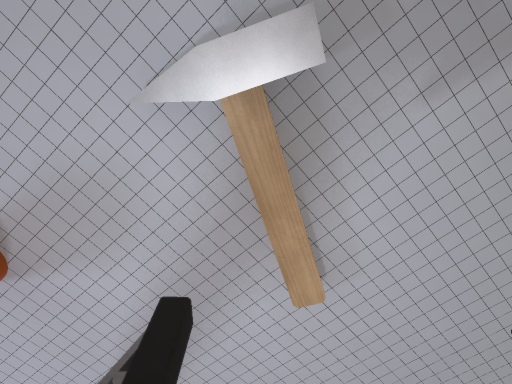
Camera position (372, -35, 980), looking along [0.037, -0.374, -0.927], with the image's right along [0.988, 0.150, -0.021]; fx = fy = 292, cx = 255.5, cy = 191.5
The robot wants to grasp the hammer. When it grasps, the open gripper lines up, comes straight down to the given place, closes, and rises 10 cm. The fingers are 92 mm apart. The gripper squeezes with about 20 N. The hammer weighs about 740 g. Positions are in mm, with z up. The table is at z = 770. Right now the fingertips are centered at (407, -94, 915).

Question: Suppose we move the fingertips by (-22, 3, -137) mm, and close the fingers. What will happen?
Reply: It swings in the fingers, since they grip too far from its center of mass.

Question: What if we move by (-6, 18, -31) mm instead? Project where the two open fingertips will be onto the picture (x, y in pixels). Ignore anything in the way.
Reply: (199, 206) and (455, 210)
